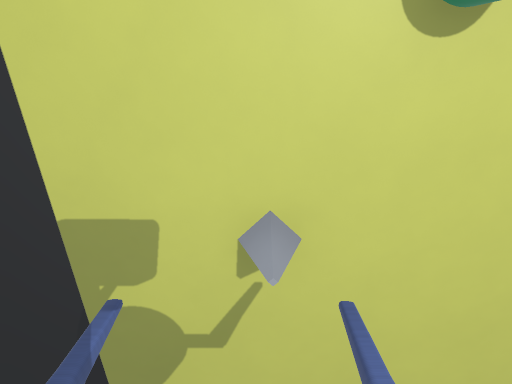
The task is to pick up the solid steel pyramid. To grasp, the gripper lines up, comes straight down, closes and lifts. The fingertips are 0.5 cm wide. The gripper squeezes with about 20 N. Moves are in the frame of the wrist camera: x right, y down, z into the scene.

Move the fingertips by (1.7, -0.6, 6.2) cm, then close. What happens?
It slips out as the fingers close.

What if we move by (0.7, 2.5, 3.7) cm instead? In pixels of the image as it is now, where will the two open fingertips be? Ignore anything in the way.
(160, 323) and (333, 324)

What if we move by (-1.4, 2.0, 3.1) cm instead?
(120, 319) and (299, 320)

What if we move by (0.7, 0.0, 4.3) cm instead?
(164, 277) and (331, 279)

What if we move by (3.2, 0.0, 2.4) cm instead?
(200, 287) and (386, 288)
